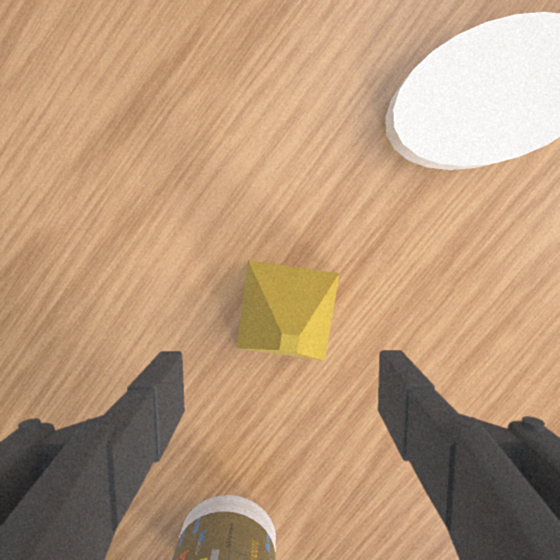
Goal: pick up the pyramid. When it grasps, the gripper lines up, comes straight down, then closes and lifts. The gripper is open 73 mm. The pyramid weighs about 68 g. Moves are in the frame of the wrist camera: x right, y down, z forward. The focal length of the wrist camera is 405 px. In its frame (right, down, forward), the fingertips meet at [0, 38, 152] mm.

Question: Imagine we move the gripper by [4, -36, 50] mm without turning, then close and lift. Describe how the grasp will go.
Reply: It slips out as the fingers close.

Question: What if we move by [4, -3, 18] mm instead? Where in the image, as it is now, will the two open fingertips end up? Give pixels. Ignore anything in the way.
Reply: [203, 363] and [376, 363]

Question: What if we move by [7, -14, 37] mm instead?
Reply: [217, 333] and [373, 332]

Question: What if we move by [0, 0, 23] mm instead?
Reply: [196, 369] and [365, 368]

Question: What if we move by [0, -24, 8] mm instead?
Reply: [188, 315] and [373, 314]
